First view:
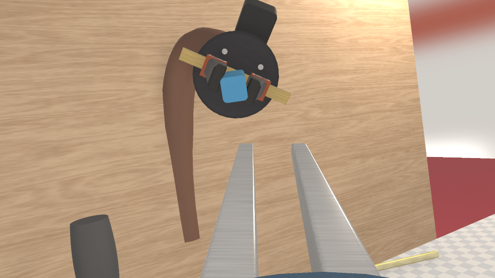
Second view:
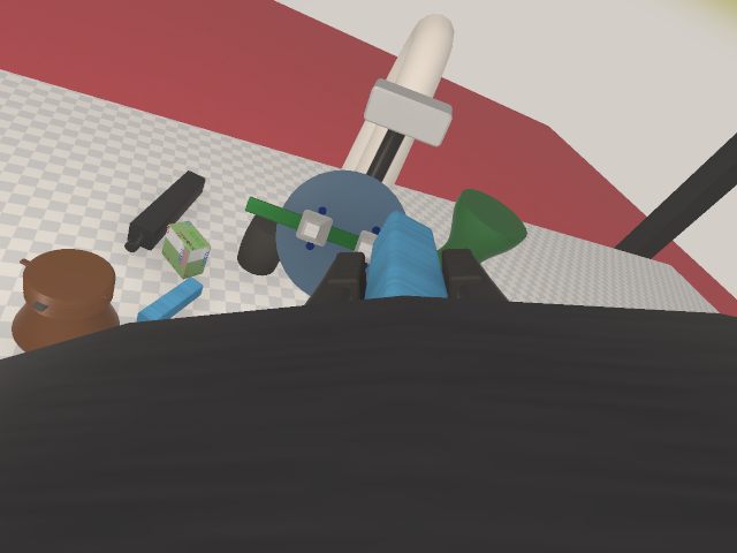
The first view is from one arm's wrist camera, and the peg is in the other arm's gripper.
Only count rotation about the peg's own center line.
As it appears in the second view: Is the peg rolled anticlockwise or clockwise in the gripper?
clockwise
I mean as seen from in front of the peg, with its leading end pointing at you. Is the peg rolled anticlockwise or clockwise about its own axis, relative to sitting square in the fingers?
anticlockwise
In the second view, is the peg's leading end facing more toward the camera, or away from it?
away
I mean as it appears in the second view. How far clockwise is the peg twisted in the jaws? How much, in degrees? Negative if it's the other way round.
31
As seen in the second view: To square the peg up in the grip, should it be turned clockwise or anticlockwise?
anticlockwise
